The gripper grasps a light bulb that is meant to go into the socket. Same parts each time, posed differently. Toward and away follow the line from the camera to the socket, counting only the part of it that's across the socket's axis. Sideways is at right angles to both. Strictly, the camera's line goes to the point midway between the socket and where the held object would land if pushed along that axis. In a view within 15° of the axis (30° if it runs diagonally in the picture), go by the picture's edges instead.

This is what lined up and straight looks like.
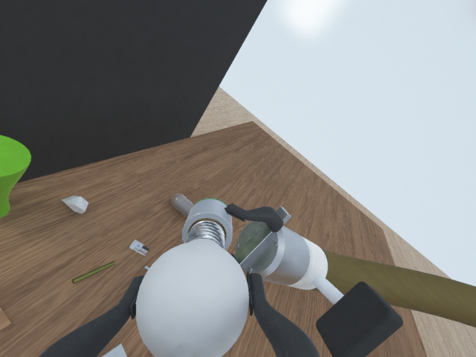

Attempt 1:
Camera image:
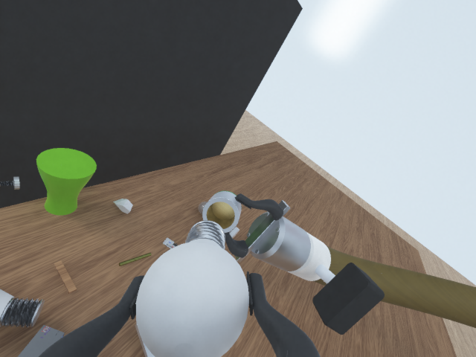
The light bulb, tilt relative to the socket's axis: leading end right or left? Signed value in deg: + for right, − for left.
-9
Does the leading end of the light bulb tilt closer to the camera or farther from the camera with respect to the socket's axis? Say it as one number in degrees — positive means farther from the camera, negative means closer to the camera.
-2
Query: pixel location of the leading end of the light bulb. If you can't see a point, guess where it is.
(207, 236)
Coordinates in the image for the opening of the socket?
(220, 215)
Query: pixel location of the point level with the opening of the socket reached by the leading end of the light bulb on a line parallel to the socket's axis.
(220, 212)
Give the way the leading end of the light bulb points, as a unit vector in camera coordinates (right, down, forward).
[-0.03, -0.25, 0.97]

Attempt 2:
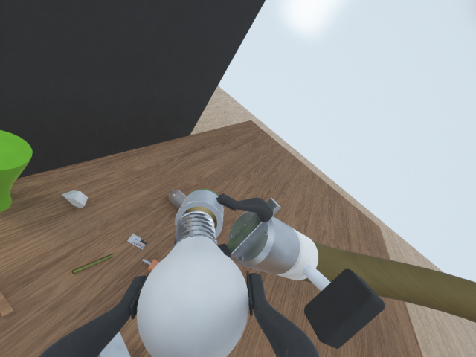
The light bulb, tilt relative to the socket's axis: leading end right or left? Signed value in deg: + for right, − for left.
-11
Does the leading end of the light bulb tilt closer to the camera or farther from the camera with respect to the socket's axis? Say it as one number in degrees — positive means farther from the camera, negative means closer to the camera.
-9
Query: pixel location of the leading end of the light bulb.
(195, 225)
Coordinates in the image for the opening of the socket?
(198, 223)
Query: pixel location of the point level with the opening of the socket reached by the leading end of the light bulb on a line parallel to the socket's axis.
(198, 217)
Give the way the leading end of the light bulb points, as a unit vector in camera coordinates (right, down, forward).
[-0.16, -0.45, 0.88]
